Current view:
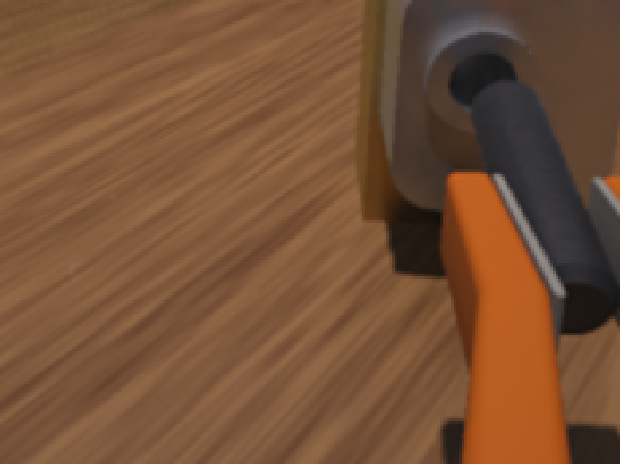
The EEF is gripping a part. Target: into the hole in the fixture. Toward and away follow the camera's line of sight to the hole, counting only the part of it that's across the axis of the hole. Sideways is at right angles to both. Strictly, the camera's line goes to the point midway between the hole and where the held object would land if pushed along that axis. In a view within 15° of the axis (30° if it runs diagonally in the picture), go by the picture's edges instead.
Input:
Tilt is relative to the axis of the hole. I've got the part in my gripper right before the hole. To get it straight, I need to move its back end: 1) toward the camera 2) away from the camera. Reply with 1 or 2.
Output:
1
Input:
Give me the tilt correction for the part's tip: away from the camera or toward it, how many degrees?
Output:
Away from the camera, 4°
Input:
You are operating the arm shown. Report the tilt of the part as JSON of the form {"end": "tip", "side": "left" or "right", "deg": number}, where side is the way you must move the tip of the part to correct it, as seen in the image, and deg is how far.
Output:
{"end": "tip", "side": "left", "deg": 5}
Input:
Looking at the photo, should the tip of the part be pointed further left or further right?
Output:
It should be pointed further left.
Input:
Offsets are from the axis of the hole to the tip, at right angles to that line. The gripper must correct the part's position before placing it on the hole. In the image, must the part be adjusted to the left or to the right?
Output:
To the left
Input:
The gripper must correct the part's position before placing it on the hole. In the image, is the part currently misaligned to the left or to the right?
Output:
To the right
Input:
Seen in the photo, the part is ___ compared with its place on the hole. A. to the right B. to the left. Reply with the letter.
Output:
A
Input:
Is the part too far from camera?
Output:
Yes
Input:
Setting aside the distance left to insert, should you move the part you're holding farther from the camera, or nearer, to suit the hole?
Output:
Nearer
